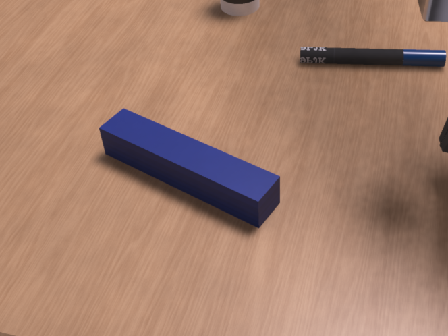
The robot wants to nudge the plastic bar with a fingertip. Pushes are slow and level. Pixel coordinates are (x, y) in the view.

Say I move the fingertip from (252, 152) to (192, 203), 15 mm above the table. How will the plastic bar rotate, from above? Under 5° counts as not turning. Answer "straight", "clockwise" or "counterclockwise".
clockwise
